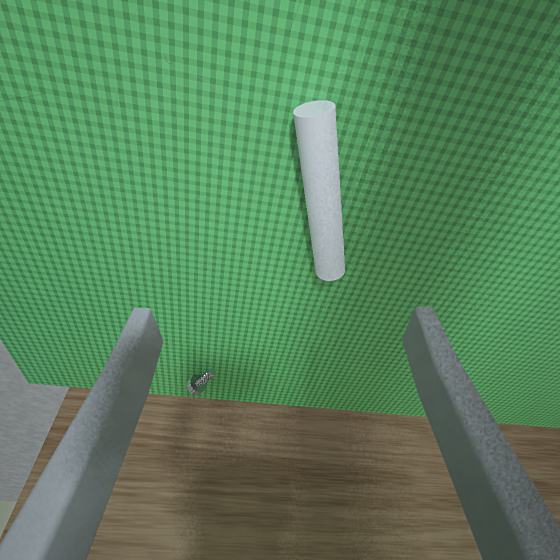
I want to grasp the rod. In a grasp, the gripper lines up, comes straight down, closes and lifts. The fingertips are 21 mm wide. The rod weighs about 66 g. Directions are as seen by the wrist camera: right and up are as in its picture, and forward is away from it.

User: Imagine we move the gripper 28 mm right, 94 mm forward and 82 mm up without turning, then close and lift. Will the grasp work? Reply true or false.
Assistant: false
